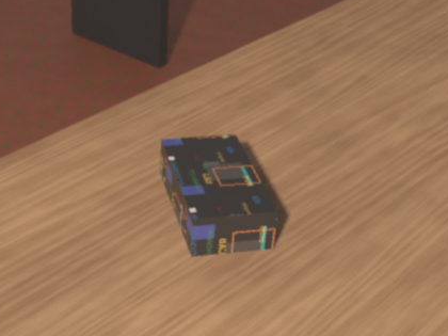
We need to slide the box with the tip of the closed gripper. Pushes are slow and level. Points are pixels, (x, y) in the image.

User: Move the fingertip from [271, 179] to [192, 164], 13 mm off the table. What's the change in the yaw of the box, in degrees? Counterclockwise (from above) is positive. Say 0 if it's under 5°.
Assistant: 40
